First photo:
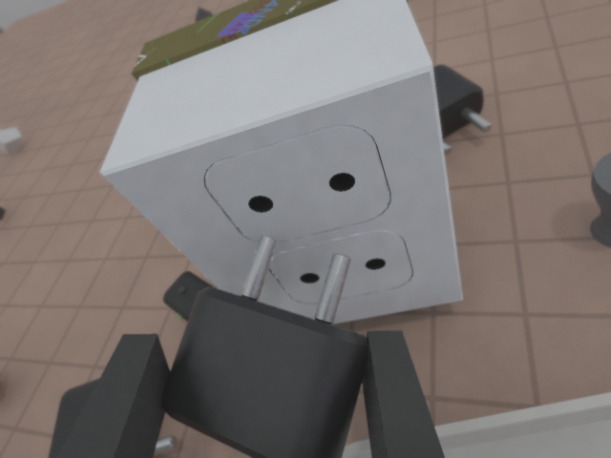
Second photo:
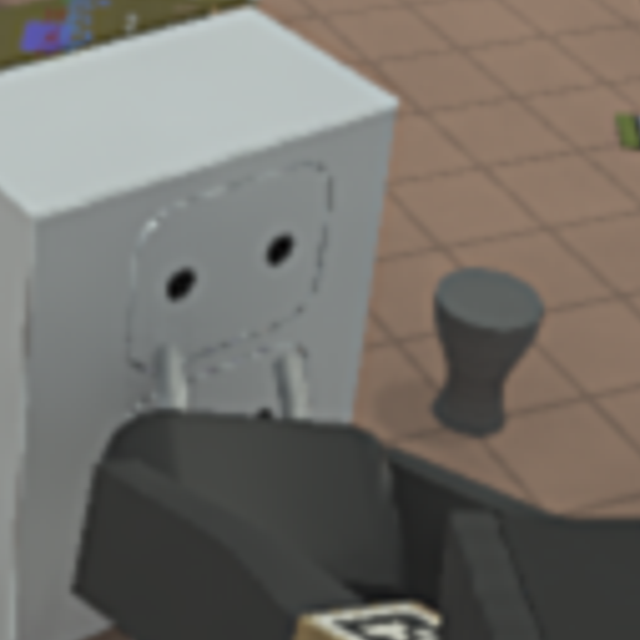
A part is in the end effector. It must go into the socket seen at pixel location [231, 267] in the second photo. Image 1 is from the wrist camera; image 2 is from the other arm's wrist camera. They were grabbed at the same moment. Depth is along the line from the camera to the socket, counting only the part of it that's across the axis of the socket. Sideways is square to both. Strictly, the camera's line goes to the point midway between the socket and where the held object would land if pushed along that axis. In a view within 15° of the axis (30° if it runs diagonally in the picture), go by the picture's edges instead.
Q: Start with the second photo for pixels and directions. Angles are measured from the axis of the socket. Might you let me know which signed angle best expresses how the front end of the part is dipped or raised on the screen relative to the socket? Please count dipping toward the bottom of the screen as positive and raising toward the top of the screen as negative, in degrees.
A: -33°
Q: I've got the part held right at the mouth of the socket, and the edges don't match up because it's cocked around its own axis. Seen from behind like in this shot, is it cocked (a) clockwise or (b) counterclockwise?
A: a
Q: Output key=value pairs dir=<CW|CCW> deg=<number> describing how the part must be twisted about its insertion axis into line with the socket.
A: dir=CCW deg=5
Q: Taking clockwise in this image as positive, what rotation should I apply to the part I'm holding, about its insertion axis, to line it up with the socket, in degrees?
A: -5°
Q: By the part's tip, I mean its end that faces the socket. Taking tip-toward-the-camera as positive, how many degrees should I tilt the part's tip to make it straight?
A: 5 degrees
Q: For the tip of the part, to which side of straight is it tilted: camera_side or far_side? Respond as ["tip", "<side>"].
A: ["tip", "far_side"]
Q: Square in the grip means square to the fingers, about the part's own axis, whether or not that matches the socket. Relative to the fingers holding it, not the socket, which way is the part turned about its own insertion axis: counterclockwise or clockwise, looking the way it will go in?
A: Counterclockwise
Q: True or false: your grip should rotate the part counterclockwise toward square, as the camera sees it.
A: False
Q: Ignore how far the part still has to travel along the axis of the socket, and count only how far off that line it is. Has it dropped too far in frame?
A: Yes
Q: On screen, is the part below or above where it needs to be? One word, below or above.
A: below
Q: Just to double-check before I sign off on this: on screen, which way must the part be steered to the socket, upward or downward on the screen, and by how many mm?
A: Upward, 10.6 mm
